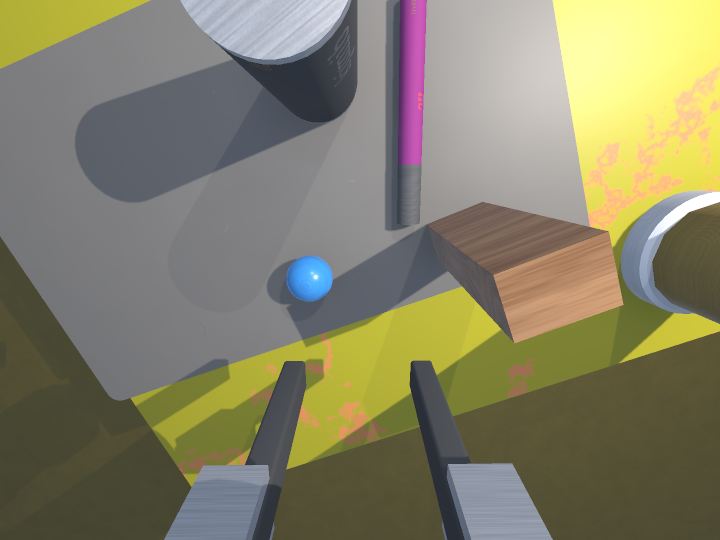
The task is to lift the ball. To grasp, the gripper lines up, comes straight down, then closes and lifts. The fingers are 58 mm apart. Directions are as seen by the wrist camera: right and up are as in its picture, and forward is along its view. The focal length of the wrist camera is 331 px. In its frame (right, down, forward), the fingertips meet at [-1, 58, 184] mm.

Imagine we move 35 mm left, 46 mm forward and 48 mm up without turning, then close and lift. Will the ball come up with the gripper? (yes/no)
no

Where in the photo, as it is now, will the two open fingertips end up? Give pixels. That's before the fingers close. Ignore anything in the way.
[266, 284] and [349, 284]

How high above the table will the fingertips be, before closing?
27 mm
